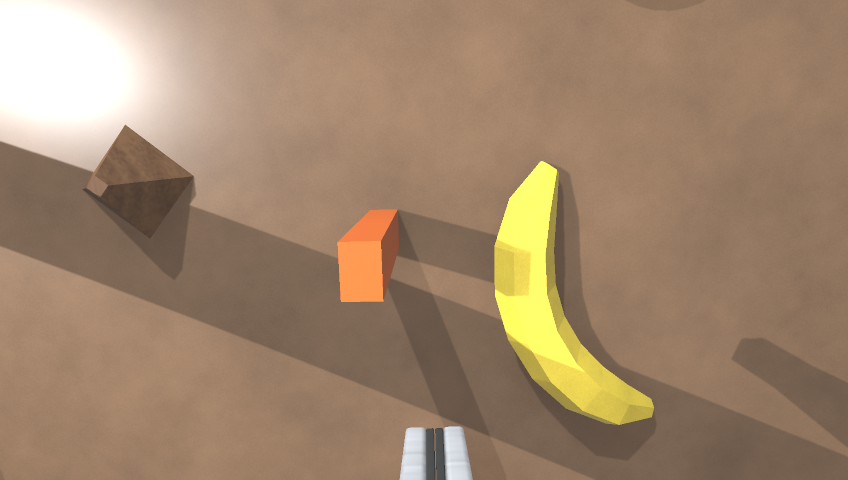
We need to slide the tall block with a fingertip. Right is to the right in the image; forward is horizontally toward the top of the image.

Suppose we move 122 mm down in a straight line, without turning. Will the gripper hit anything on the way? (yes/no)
no
